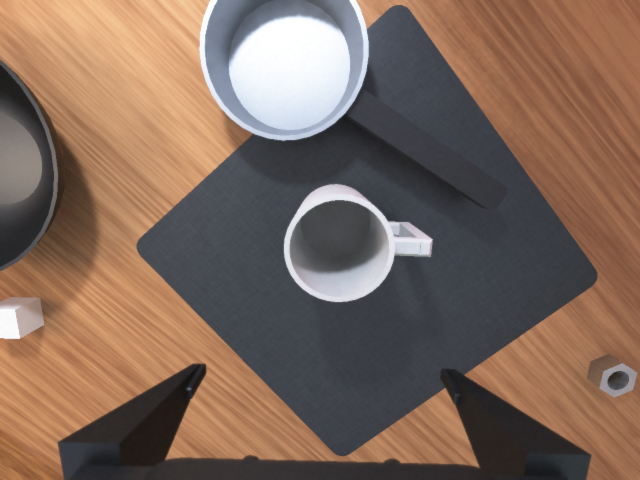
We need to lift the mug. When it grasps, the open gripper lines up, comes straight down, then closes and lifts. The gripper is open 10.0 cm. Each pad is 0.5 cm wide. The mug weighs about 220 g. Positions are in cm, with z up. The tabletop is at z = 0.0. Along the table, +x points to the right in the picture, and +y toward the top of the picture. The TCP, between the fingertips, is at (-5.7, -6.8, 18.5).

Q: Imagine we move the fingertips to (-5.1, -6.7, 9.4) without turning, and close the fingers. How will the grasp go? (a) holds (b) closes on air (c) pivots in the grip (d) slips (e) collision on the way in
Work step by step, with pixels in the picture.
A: Open fingertips: (259, 291) and (406, 293)
Their height above the table: 9.4 cm
Way in: clear.
The fingers overlap it by 1.0 cm from their tips.
They meet a corner or a slope.
That's too steep for friction to hold.
Answer: d

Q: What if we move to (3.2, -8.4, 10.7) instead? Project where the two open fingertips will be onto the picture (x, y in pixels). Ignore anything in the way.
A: (384, 323) and (539, 326)

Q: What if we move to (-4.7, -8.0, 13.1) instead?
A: (255, 334) and (426, 337)

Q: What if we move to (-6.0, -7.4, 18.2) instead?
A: (203, 376) and (429, 381)

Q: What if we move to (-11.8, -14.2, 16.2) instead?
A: (117, 466) and (301, 470)

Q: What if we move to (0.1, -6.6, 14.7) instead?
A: (338, 325) and (527, 329)

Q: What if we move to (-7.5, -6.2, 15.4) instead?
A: (191, 323) and (387, 326)

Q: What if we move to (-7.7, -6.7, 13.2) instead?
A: (202, 314) and (375, 317)

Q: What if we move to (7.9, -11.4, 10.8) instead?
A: (453, 366) and (605, 369)
